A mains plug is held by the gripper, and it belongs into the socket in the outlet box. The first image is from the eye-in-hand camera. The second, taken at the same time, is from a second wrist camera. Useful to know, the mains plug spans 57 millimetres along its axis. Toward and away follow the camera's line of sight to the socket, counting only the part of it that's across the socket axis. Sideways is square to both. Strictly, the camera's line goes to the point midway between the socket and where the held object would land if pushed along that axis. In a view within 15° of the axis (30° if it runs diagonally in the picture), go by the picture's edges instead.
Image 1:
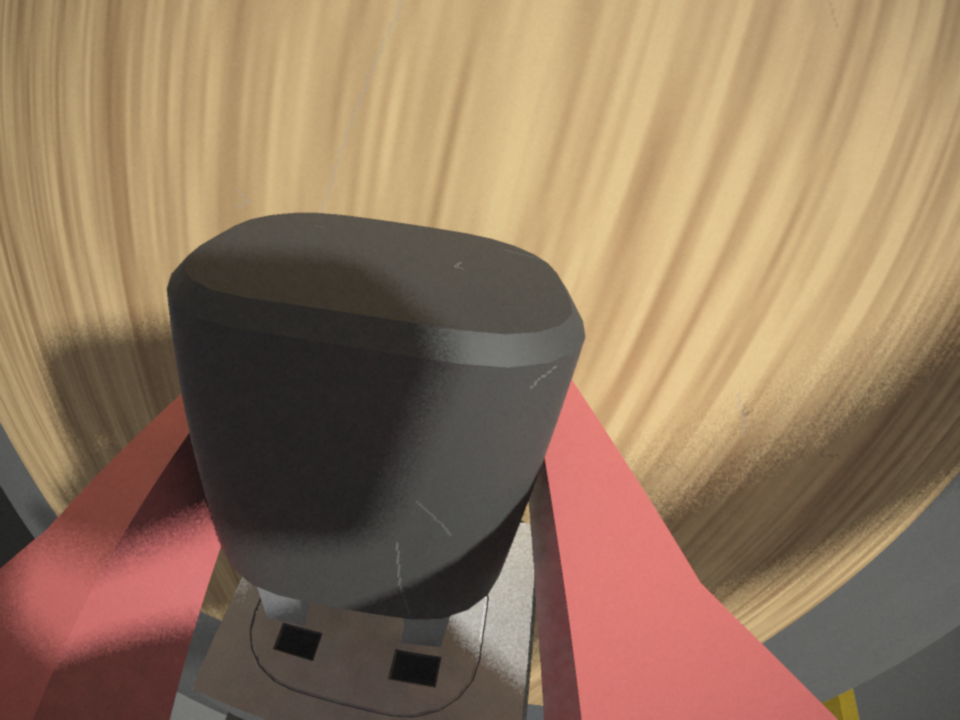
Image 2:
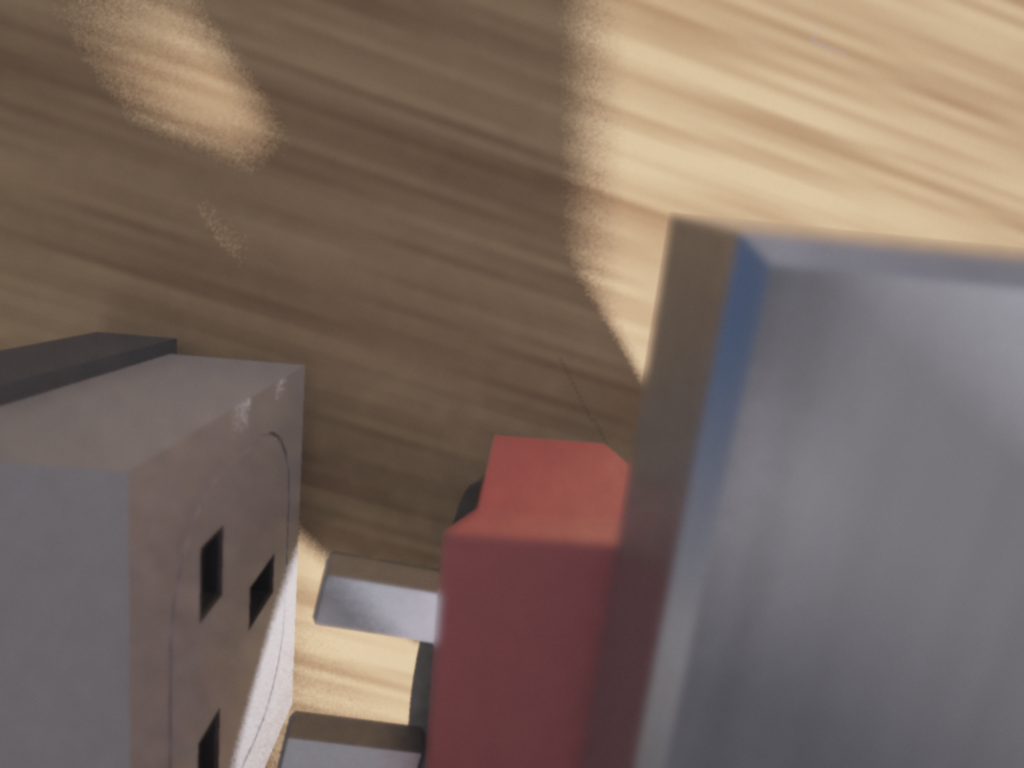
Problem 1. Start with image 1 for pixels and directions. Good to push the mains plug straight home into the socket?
No. Swing the mains plug's rear end 12° to the left, pivoting on its tip. Roll it 7° clockwise, as seen from its rear end. Move the mains plug 0.15 cm to the left and 0.20 cm nearer to the camera. Then guide it straight in.
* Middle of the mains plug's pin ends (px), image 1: [362, 579]
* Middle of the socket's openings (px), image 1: [367, 610]
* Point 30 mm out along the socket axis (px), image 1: [328, 518]
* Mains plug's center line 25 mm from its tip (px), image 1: [365, 482]
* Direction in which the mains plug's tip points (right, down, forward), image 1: [-0.18, 0.86, 0.48]
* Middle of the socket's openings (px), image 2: [241, 620]
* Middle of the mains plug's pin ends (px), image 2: [314, 614]
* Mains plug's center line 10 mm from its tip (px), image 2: [392, 626]
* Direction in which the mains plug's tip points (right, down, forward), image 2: [-0.95, -0.23, -0.20]
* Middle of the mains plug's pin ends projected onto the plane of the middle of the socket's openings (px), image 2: [248, 610]
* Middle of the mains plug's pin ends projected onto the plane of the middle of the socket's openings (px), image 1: [370, 599]
